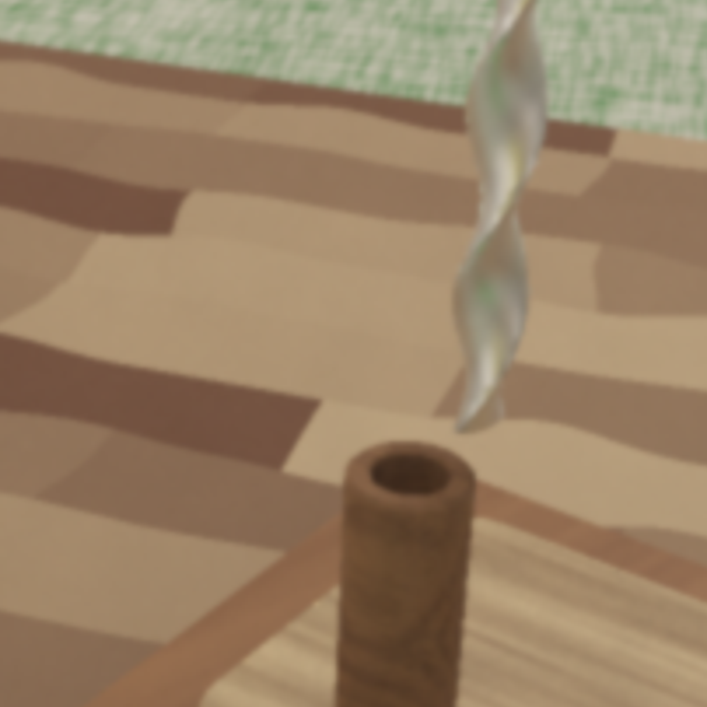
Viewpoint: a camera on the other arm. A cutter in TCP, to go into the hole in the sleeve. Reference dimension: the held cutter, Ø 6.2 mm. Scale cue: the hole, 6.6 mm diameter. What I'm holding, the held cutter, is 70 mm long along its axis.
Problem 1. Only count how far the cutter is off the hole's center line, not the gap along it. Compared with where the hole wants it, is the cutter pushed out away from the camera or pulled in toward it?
Pushed out

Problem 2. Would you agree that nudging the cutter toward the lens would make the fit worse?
No

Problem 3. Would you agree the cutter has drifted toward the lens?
No

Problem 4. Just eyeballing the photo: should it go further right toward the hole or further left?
It should go further left.

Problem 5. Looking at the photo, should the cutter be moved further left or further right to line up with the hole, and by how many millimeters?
Further left, 5.3 mm

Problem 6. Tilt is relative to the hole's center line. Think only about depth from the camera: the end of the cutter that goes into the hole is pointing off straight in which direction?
Toward the camera

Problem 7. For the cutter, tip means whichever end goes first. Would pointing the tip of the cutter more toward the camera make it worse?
Yes
